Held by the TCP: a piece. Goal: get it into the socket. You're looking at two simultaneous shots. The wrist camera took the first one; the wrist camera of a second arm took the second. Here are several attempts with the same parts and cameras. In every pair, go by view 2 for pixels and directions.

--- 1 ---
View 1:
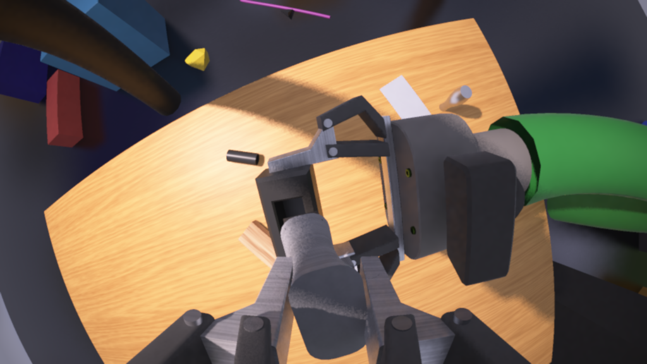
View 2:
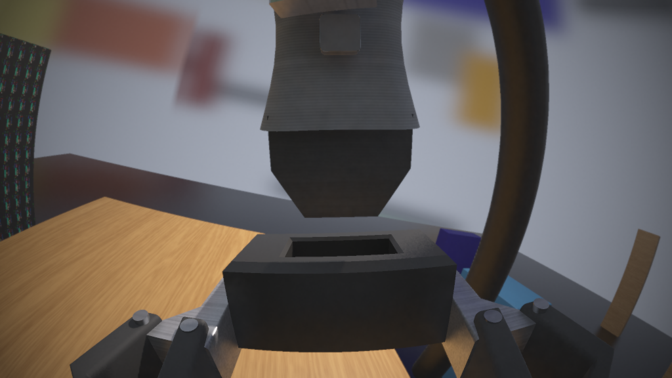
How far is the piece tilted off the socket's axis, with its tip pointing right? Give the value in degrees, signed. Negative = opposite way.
-1

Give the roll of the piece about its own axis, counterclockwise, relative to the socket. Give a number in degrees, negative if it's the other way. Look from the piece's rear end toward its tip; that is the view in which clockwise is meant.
0

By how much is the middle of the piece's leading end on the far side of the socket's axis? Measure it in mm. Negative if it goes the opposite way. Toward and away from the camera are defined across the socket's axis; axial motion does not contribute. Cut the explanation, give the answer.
-6.5

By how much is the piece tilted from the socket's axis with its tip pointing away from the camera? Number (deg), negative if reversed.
12

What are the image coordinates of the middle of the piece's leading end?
(340, 209)

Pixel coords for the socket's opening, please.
(341, 245)

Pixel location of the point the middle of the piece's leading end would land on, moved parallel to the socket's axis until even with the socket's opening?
(342, 253)

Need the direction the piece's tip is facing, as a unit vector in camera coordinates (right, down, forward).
[0.02, 0.94, 0.33]

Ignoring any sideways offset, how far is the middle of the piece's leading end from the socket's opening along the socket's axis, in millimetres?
11.4 mm

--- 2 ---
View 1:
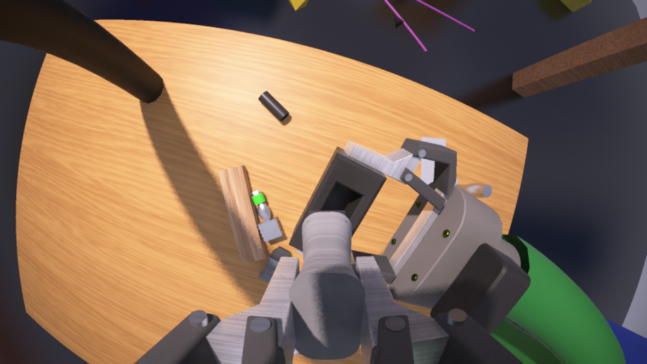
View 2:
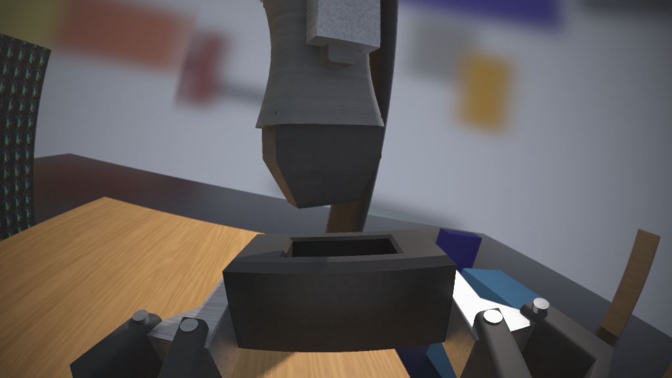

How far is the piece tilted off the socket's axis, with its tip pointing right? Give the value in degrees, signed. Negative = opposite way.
-1

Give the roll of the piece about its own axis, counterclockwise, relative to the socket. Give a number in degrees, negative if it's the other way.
27

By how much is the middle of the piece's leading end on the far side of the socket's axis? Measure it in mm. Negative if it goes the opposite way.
2.5

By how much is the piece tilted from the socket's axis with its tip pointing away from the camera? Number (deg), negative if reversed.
2

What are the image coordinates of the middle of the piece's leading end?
(322, 202)

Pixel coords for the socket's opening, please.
(341, 245)

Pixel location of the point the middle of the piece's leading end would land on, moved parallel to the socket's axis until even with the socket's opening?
(324, 243)

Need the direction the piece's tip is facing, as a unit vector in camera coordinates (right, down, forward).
[0.01, 0.99, 0.17]

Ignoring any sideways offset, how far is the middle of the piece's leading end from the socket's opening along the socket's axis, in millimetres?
12.0 mm
